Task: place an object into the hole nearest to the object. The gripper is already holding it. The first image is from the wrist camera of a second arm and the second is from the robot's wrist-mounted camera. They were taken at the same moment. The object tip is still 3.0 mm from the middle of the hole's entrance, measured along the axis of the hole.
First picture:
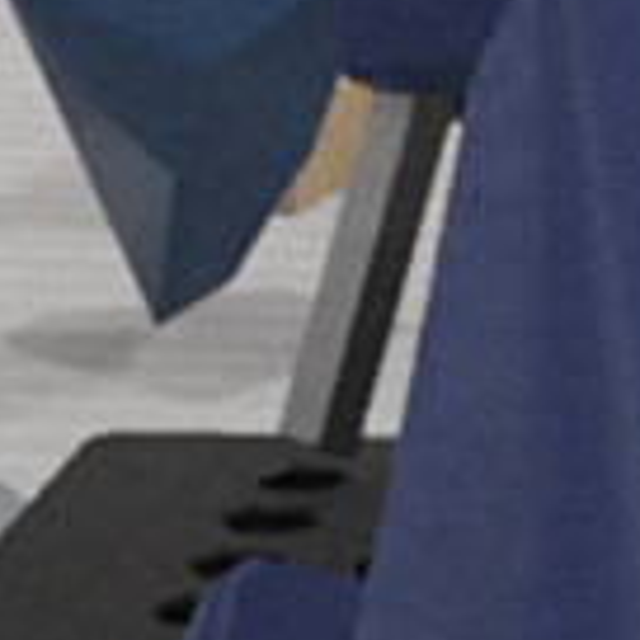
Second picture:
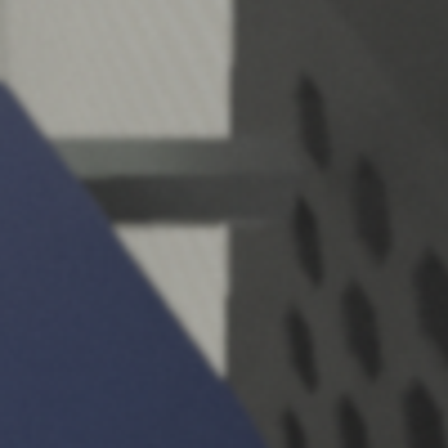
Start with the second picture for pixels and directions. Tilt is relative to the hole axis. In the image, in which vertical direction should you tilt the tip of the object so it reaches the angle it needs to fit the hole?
Up

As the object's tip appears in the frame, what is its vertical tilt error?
Tip tilted down

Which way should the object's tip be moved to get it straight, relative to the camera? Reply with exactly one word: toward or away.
toward

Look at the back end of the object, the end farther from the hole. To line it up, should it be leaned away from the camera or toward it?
Away

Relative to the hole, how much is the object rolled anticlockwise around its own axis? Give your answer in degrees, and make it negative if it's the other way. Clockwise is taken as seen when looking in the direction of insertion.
-20
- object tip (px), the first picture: x=315, y=449
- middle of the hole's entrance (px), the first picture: x=303, y=476
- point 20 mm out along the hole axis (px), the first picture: x=293, y=209
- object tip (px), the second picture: x=276, y=180
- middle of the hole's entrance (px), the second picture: x=310, y=126
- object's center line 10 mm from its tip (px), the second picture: x=163, y=183
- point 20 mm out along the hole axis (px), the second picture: x=41, y=170
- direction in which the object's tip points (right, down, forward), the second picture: [0.89, -0.04, 0.45]
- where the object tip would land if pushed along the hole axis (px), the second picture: x=316, y=174
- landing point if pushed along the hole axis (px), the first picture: x=316, y=489

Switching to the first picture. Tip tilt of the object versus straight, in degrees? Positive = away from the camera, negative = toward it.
-15°

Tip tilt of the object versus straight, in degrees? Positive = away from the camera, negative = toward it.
-15°
